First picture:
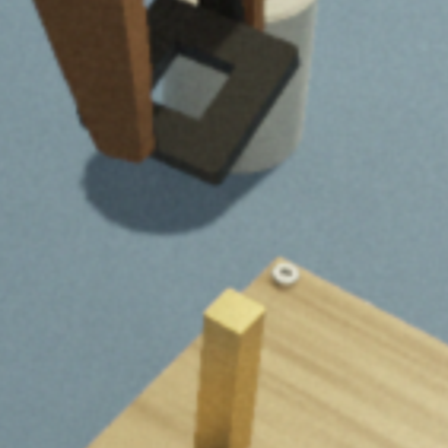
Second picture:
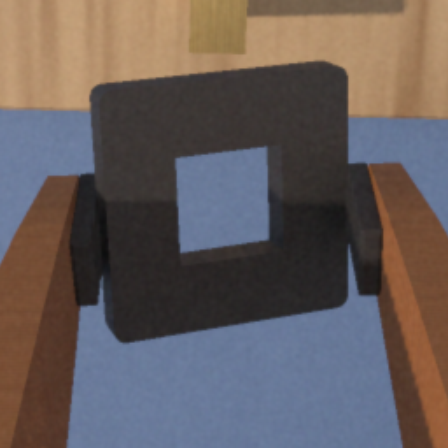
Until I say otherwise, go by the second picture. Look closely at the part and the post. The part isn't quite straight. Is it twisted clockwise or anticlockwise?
anticlockwise

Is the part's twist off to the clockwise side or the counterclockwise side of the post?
counterclockwise

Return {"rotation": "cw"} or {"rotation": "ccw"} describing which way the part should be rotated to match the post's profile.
{"rotation": "cw"}

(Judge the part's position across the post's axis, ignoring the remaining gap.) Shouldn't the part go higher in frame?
Yes

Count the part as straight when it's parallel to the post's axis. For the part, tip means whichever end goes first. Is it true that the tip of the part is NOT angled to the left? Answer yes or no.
no
